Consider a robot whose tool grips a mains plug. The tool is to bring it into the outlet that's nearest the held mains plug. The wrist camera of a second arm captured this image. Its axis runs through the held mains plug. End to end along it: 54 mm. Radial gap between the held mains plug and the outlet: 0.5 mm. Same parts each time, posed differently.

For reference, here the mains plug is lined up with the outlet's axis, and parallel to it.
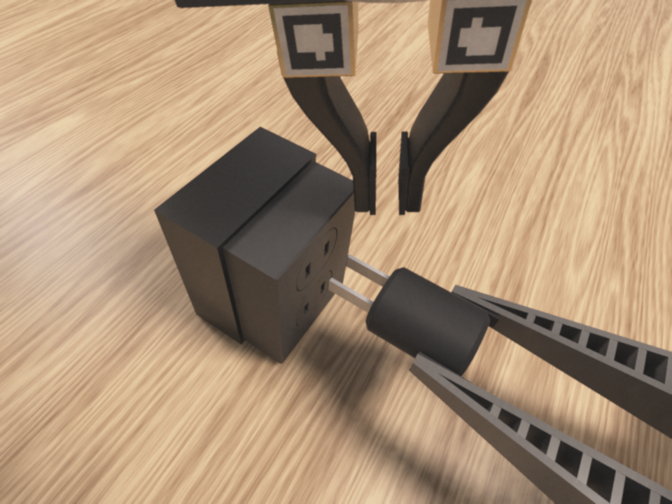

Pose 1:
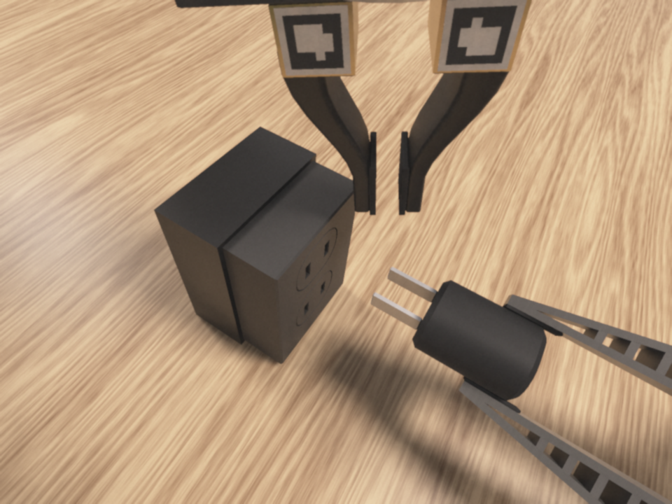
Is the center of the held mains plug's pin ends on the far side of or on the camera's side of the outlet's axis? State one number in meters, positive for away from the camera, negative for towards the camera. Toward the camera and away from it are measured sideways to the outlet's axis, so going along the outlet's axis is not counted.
-0.0034
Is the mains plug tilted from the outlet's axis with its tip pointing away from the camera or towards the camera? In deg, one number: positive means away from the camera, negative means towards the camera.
0

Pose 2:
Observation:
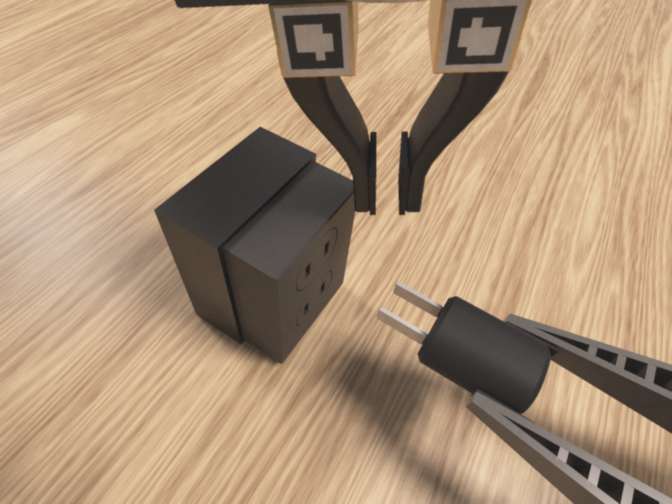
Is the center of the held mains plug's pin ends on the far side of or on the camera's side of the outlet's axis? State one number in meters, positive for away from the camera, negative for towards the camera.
-0.0002
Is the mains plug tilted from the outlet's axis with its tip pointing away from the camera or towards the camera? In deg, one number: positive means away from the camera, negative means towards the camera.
0

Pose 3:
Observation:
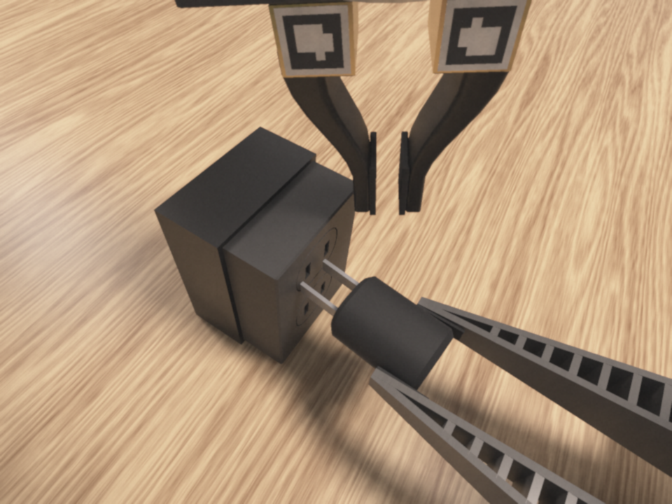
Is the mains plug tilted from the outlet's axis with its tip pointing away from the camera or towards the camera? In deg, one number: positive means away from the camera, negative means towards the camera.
+4
